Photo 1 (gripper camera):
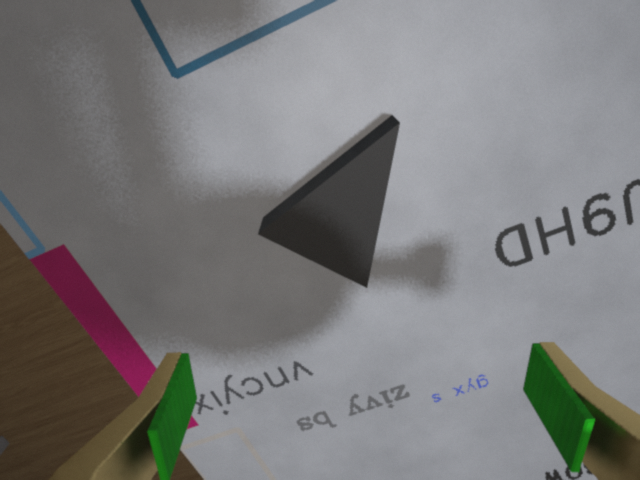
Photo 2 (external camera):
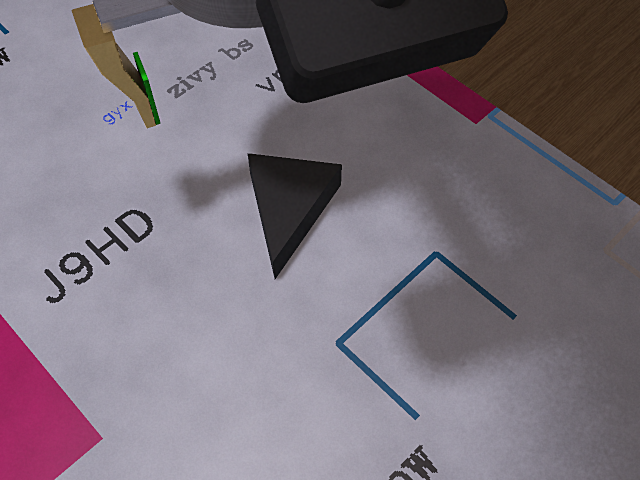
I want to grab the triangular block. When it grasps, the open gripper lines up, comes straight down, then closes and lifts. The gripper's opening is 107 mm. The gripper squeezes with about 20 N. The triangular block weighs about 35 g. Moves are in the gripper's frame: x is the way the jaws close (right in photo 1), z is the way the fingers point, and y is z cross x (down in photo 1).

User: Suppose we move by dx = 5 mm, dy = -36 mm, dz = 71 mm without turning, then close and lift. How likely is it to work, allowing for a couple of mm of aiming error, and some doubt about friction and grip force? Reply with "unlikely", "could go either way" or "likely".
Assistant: likely

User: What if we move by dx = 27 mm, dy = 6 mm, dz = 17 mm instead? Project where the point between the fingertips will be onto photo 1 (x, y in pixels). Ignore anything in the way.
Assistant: (430, 350)

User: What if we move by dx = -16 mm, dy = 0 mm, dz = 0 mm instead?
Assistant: (309, 372)

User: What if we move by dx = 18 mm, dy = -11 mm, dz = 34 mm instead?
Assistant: (398, 286)

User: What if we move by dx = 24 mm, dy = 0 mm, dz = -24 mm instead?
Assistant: (454, 427)

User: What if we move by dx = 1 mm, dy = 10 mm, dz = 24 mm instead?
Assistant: (356, 349)

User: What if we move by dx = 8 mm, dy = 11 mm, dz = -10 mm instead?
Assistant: (387, 419)
